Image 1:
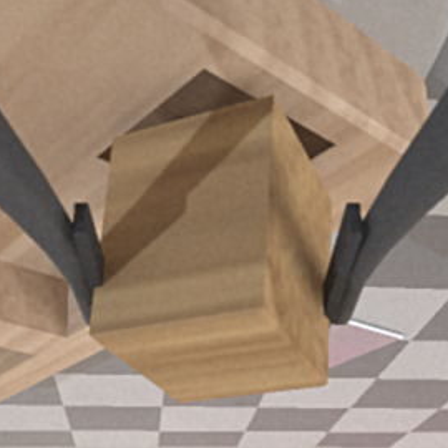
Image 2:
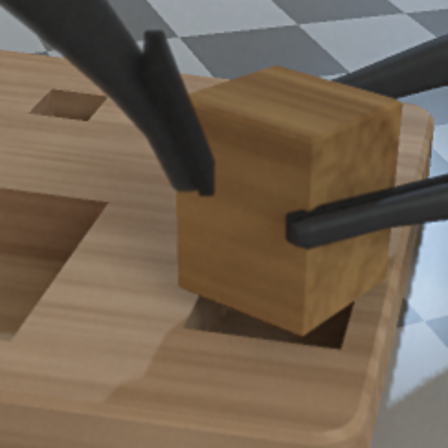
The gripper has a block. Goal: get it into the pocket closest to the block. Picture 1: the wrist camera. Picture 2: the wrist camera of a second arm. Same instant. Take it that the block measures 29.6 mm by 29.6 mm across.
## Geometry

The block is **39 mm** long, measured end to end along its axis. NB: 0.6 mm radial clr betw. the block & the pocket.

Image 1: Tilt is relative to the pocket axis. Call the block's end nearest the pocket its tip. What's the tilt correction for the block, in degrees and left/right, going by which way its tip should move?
5° left
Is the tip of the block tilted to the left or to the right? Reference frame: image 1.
The tip is tilted to the right.
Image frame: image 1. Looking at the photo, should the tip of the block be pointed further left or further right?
It should be pointed further left.
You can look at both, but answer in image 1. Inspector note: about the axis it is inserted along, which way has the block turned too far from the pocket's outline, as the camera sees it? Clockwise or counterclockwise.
clockwise
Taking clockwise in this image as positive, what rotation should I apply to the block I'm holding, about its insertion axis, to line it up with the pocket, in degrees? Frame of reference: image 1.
-24°
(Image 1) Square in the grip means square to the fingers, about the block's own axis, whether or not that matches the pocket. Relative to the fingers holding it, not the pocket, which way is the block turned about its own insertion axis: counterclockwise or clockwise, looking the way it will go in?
Counterclockwise
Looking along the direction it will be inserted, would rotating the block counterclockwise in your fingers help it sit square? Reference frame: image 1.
No
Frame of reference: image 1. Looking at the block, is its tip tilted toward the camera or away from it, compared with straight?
away
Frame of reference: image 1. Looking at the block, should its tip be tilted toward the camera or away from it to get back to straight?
toward
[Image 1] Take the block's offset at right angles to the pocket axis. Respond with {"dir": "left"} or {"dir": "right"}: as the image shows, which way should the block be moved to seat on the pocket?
{"dir": "left"}
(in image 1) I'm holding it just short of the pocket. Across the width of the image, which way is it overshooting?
To the right.
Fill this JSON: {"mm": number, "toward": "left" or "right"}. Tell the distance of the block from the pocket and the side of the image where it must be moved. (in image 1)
{"mm": 2.2, "toward": "left"}
